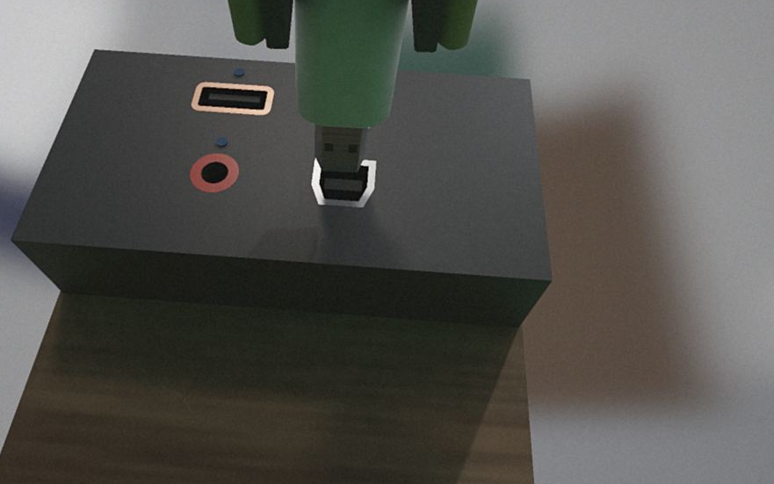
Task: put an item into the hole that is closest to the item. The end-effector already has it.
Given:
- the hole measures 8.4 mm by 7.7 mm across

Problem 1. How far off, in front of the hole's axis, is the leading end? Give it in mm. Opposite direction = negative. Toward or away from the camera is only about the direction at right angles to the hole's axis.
-0.1

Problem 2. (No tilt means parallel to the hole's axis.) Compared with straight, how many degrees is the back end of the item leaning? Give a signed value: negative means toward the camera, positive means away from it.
+2°

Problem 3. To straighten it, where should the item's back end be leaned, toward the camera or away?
It should be leaned toward the camera.

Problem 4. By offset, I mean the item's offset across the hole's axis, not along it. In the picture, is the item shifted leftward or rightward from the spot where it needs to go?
It's shifted leftward.

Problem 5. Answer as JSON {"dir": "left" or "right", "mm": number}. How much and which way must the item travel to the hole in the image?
{"dir": "right", "mm": 0.6}

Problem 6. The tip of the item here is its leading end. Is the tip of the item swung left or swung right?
It's swung left.

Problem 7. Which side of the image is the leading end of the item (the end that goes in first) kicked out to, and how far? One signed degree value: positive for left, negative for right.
3°

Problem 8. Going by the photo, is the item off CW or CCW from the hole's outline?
It's off 4° CCW.

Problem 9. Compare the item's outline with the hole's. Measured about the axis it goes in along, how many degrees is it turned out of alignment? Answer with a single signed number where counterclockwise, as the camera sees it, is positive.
+4 degrees
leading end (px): (339, 154)
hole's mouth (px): (343, 181)
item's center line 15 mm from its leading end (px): (344, 82)
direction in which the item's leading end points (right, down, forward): [-0.08, 0.54, 0.84]

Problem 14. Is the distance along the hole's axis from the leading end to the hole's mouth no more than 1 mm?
no
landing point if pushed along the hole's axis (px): (339, 181)
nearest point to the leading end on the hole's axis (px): (343, 155)
